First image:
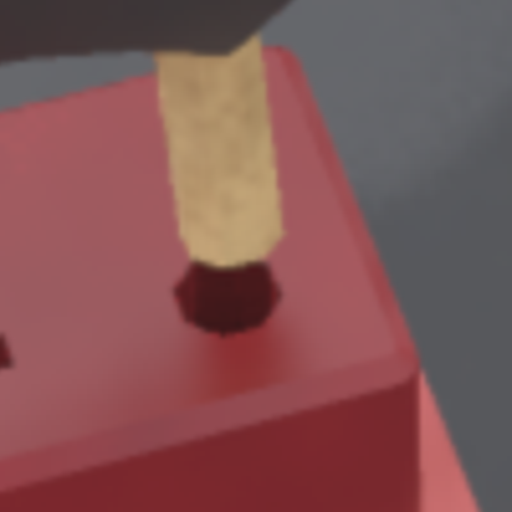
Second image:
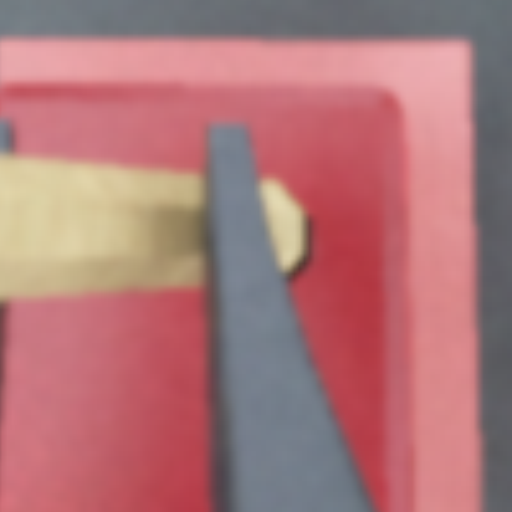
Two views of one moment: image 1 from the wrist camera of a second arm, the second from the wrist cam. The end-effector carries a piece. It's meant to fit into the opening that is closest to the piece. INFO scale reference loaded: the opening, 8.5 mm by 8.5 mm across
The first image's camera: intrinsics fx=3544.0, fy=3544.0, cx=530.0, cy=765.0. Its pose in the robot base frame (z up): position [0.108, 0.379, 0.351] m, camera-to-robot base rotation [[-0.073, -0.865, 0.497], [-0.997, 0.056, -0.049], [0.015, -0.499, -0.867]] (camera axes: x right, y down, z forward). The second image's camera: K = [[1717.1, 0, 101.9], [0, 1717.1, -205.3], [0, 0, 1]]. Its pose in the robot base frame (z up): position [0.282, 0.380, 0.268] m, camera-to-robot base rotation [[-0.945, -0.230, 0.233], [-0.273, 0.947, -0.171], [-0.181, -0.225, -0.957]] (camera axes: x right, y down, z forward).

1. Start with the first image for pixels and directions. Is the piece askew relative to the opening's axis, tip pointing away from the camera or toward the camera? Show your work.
If it were straight, the piece would be seen about 39° from end-on
It's seen about 51° from end-on
Its rear end leans 51 - 39 = 12° away from the camera, so its tip points toward the camera
So: toward
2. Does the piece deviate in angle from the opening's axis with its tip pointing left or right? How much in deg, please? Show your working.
Tip at x=231, y=234
10 mm back along its center line: x=218, y=137
If it were straight, that would be at x=224, y=156
The difference has a component of 4.0 px left
At about 12.36 px/mm, that's 4.0 / 12.36 = 0.3 mm
Its rear end leans asin(0.3 / 10) = 2° that way, so its tip points right
So: 2° right
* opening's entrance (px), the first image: x=227, y=292
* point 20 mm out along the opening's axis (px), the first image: x=212, y=139
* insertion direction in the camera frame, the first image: [-0.01, 0.50, 0.87]
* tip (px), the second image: x=257, y=230
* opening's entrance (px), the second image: x=265, y=239
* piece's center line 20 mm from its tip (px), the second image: x=172, y=229
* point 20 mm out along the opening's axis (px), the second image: x=241, y=244
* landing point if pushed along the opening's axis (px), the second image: x=265, y=229
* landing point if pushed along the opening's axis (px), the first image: x=236, y=290
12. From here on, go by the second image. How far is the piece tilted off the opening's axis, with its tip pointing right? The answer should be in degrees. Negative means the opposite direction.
13
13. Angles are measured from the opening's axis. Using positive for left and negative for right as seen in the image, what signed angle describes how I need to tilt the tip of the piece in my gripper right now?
13°
